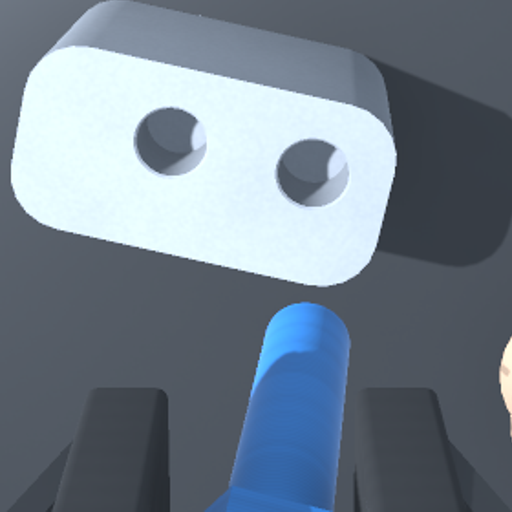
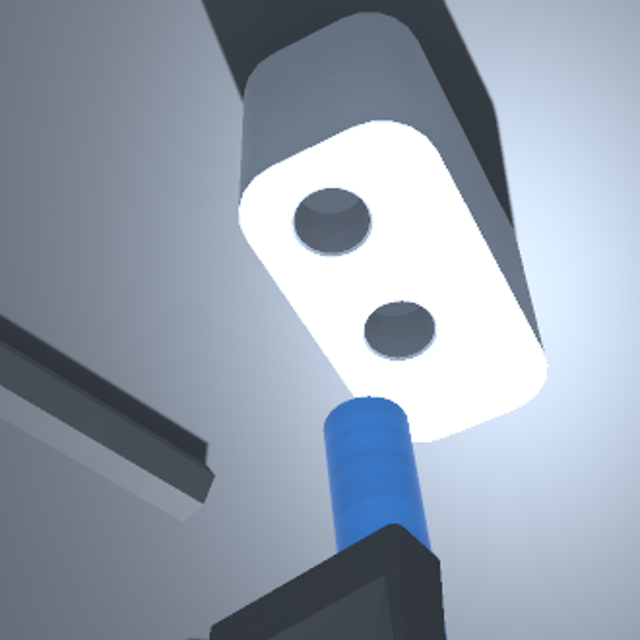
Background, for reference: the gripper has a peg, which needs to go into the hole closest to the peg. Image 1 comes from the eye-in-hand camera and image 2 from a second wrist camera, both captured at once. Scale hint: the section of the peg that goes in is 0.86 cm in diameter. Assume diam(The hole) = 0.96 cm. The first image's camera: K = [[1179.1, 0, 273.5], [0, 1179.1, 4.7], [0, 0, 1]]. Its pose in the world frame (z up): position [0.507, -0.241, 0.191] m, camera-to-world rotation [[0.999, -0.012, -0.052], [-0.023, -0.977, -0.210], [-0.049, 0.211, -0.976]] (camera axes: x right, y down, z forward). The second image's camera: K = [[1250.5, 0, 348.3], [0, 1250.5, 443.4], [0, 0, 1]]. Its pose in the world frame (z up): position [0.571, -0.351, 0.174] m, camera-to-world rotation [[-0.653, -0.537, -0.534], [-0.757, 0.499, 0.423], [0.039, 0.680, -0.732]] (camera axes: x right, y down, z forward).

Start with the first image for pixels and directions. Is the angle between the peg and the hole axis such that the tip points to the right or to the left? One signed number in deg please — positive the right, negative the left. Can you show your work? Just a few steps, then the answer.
Tip at (307, 341)
20 mm back along its center line: (287, 459)
If it were straight, that would be at (302, 456)
The difference has a component of 15.0 px to the left
At about 11.75 px/mm, that's 15.0 / 11.75 = 1.3 mm
Its back end leans asin(1.3 / 20) = 4° that way, so its tip points to the right
So: 4
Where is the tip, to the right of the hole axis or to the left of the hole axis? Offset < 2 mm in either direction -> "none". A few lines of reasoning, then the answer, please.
Tip at (307, 341), hole at (313, 174)
Gap along the axis ≈ 40.5 mm
Pushed straight in, it lands at (313, 195)
Its miss has a component of 1.3 px to the right
Scale that way ≈ 7.42 px/mm
Offset = 1.3 / 7.42 = 0.2 mm
So: none
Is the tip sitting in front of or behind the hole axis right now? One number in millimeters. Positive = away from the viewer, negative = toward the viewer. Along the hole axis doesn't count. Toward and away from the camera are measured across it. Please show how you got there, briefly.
The first image: tip at (307, 341), hole at (313, 174)
The second image: tip at (365, 427), hole at (332, 222)
Let g be the gap along the axis, d the offset away from the first image's camera, and s the offset to the right in the first image
s ≈ 0.2 mm
In the first image it looks 16.8 mm out along the axis: 0.35 g + 0.94 d = 16.8
In the second image it looks 20.4 mm out along the axis: 0.54 g - 0.49 d - 0.68 s = 20.4
Solving: g = 40.5 mm, d = 2.8 mm
So: 2.8
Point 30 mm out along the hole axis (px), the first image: (308, 270)
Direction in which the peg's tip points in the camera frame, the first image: [0.11, -0.22, 0.97]
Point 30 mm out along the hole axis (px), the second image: (340, 376)
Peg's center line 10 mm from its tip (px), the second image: (376, 500)
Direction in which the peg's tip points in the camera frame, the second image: [-0.09, -0.71, 0.70]
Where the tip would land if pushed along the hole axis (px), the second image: (349, 209)
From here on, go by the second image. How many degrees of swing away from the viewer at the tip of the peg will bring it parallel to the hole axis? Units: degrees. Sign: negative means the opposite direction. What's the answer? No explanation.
2
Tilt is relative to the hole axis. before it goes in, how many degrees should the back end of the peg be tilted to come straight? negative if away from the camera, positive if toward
+2°
